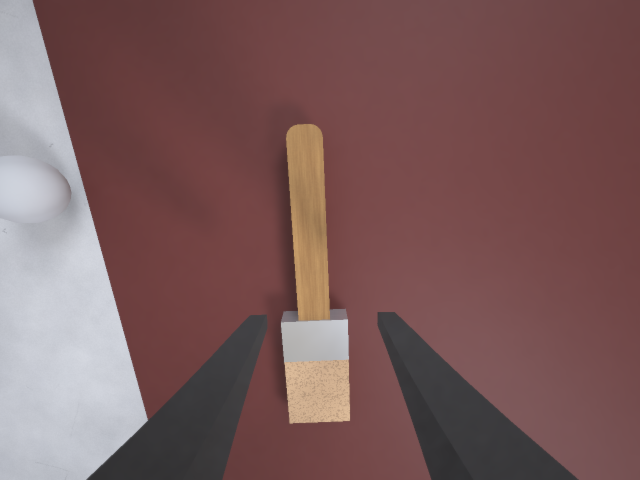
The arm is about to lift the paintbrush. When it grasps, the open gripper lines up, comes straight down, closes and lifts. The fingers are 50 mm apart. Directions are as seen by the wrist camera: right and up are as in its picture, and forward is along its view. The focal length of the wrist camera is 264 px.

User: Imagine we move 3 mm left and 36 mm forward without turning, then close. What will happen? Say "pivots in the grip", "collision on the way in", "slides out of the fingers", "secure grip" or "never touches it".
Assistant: secure grip
